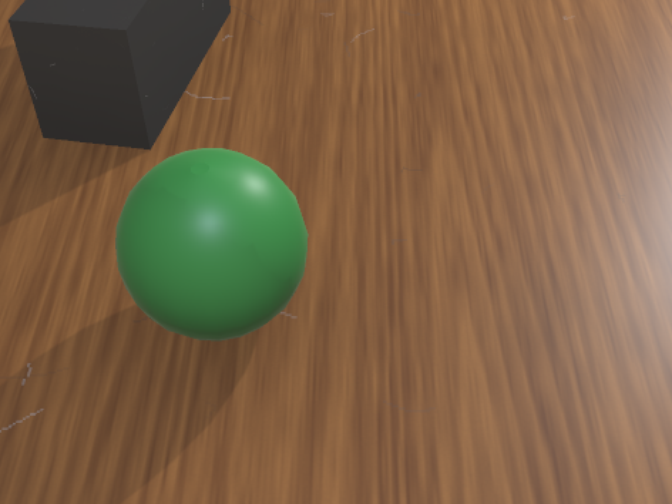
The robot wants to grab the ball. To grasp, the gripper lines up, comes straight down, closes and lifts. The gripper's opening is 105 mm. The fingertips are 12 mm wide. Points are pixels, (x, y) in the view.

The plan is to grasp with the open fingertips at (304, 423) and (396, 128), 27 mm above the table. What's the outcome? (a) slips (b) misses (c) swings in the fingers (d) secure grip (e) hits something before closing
b
